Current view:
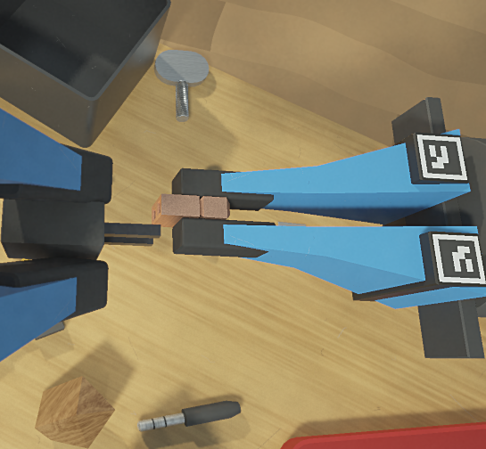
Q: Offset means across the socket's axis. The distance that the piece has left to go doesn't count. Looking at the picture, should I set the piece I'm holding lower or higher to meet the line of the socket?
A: higher
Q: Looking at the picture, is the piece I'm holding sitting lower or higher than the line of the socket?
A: lower
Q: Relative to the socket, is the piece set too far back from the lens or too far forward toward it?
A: Too far forward toward the lens, 65.5 mm.
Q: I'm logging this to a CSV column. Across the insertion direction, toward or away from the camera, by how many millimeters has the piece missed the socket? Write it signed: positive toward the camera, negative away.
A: 65.5
